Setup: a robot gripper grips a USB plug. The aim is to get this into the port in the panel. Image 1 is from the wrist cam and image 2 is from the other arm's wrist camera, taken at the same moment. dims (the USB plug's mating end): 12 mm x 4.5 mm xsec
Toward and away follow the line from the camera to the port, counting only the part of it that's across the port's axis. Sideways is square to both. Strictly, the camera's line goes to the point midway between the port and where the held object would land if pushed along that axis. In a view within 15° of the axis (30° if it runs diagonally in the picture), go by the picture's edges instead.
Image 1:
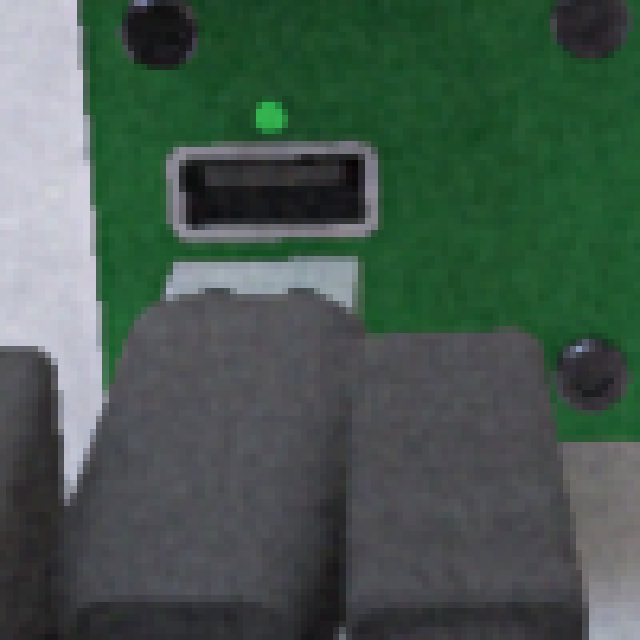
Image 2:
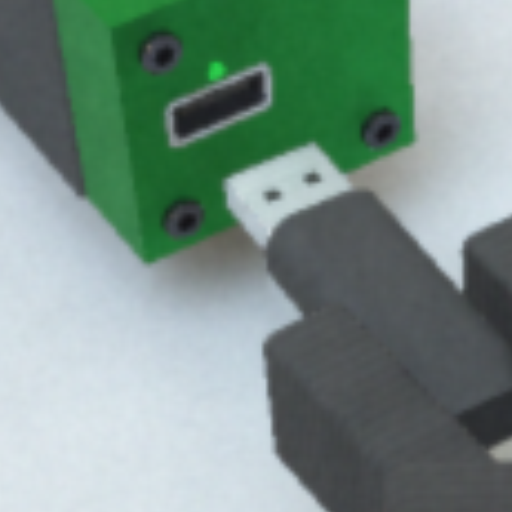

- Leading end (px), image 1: (268, 291)
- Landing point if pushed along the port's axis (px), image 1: (276, 232)
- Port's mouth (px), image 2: (219, 105)
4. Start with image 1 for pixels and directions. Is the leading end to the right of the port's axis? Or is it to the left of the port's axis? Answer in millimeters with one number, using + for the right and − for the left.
1
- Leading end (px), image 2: (270, 173)
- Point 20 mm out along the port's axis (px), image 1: (258, 299)
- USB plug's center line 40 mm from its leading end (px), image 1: (197, 593)
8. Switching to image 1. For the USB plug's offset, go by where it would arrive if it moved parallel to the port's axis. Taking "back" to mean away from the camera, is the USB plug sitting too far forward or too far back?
too far back
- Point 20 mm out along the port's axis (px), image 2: (307, 195)
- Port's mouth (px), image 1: (273, 191)
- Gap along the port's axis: 11 mm
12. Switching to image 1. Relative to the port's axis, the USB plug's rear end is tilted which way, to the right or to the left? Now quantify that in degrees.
Left, 2°
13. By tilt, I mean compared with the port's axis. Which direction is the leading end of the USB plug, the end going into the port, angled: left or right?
right
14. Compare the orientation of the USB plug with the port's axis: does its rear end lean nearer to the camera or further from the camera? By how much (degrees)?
Further, 1°
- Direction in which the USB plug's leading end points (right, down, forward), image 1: [0.03, -0.34, 0.94]
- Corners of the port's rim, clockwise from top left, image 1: (178, 157), (364, 153), (367, 224), (183, 229)
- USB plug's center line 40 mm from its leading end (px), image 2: (449, 382)
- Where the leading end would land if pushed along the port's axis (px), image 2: (222, 124)
